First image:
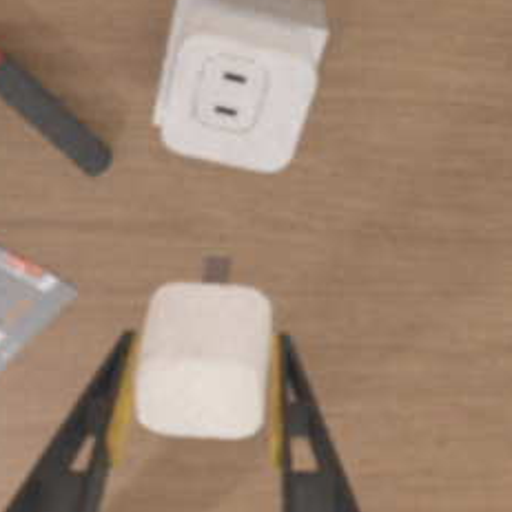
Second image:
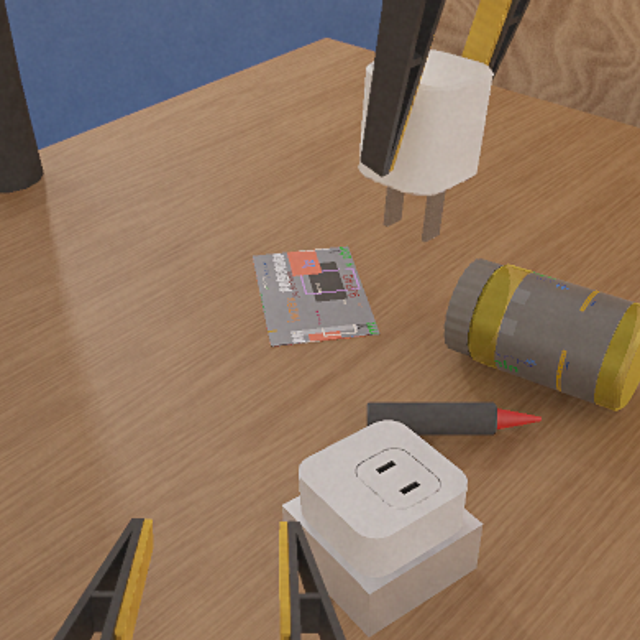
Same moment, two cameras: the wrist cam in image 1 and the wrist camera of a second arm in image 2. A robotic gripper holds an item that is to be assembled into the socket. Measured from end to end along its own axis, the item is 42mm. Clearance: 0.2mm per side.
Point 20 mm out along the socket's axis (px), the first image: (230, 126)
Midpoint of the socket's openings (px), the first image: (230, 94)
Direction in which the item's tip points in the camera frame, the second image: [-0.06, 0.76, 0.65]

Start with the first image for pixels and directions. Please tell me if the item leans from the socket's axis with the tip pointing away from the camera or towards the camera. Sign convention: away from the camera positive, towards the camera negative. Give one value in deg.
1
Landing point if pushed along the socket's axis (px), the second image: (399, 472)
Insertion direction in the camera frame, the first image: [-0.08, -0.68, 0.73]
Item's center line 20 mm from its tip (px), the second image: (419, 157)
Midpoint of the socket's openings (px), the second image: (397, 477)

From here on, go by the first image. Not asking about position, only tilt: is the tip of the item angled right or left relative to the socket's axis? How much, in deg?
5 deg right
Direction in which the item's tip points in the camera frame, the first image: [0.01, -0.66, 0.75]
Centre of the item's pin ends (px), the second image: (411, 231)
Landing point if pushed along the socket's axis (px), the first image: (222, 97)
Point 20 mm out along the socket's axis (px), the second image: (399, 432)
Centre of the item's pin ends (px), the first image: (219, 277)

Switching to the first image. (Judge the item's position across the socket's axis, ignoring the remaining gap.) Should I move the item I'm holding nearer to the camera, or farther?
I should move it nearer.

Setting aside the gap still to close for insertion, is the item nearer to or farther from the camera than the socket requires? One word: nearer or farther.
farther
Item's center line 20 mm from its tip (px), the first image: (210, 332)

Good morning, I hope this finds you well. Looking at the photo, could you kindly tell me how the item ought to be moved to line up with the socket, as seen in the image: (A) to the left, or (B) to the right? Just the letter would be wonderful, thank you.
B

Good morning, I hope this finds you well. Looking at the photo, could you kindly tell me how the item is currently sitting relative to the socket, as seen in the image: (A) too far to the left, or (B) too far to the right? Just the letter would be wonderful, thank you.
A

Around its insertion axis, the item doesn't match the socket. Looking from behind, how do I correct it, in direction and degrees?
Clockwise by 13°

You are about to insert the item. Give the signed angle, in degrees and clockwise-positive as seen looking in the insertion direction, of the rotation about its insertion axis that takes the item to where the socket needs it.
+13°

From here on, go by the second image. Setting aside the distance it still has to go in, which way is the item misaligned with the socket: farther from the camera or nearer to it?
Farther

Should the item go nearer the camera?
Yes

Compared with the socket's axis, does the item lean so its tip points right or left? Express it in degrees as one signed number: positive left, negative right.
4

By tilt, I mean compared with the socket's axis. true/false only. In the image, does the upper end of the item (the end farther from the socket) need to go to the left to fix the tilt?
true
